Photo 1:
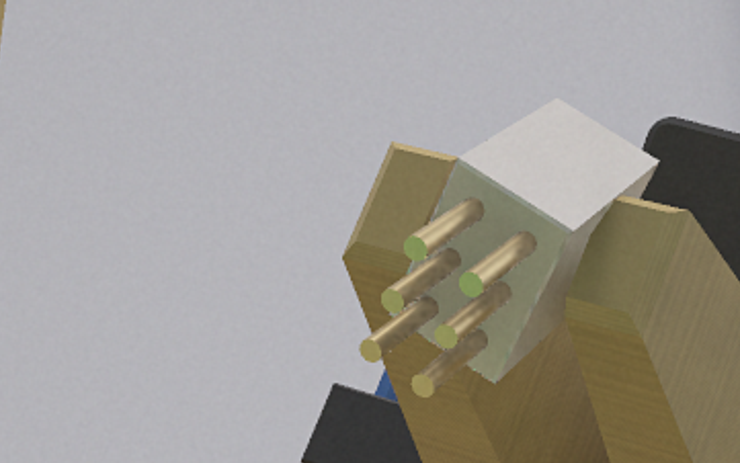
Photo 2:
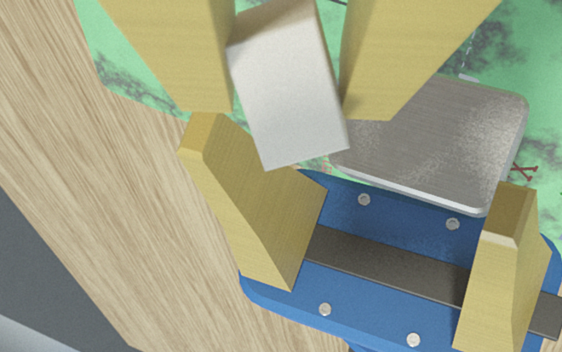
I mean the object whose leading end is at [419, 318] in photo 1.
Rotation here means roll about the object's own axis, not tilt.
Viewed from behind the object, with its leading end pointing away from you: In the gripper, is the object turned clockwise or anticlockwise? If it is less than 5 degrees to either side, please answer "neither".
anticlockwise

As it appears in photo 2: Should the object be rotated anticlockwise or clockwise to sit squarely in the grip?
clockwise
